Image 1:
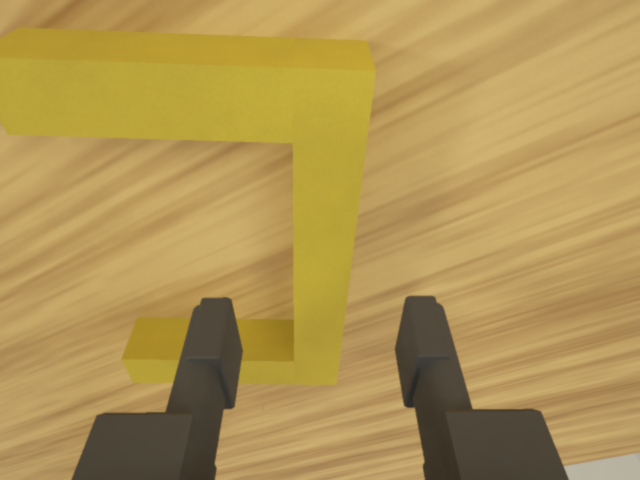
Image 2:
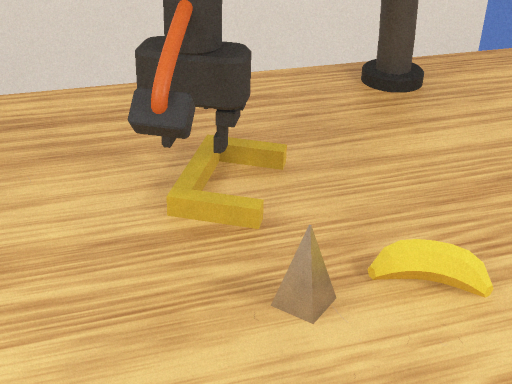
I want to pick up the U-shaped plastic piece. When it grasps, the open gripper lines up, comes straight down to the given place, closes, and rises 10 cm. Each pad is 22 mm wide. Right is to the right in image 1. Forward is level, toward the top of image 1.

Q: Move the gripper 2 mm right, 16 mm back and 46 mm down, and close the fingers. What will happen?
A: It's held firmly, and lifts cleanly.

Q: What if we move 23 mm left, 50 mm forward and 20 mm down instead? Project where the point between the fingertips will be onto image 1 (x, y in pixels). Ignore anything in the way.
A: [219, 126]

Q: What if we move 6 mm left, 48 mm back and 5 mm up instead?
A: [301, 420]

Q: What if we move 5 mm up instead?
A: [318, 340]

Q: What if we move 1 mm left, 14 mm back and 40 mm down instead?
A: [315, 259]

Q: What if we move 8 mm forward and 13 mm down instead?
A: [318, 271]
